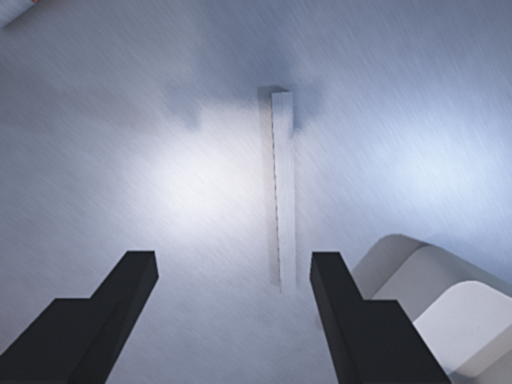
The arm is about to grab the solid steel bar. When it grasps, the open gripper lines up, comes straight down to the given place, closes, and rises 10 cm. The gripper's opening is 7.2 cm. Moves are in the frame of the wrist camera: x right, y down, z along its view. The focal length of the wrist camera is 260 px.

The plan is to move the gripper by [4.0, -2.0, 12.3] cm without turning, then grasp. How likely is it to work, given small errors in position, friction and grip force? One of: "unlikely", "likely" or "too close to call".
too close to call

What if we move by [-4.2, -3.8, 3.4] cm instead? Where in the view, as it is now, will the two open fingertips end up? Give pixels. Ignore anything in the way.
[110, 183] and [229, 184]

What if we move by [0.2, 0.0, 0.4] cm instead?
[166, 259] and [312, 260]

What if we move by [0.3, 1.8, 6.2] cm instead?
[194, 264] and [295, 264]
